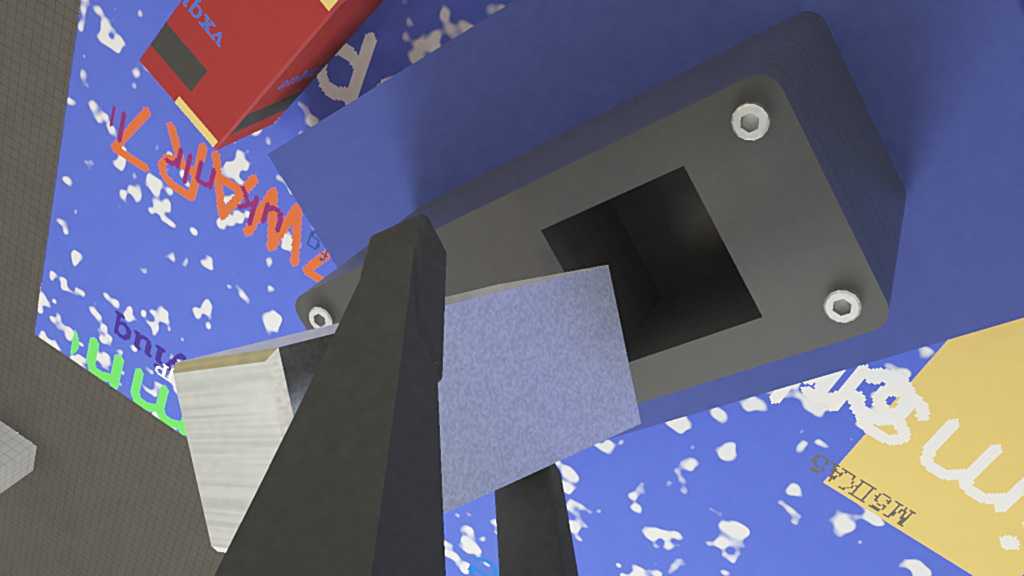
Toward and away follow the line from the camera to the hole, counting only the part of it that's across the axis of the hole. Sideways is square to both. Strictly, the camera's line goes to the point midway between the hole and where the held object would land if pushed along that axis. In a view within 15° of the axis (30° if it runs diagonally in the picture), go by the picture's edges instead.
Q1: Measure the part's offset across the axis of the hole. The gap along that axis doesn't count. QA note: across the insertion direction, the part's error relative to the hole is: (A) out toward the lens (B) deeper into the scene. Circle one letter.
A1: B
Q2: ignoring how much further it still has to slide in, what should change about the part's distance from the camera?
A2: make it closer
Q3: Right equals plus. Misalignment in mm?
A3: -3.1 mm
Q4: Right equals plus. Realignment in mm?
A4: 3.1 mm
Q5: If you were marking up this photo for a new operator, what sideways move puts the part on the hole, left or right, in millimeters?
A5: Right, 3.1 mm
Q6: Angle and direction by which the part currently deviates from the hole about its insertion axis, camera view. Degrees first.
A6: 8.4° clockwise
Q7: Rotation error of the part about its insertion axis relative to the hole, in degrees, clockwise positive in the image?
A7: +8.4
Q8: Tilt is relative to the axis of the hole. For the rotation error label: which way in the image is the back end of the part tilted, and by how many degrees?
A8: Left, 23.1°
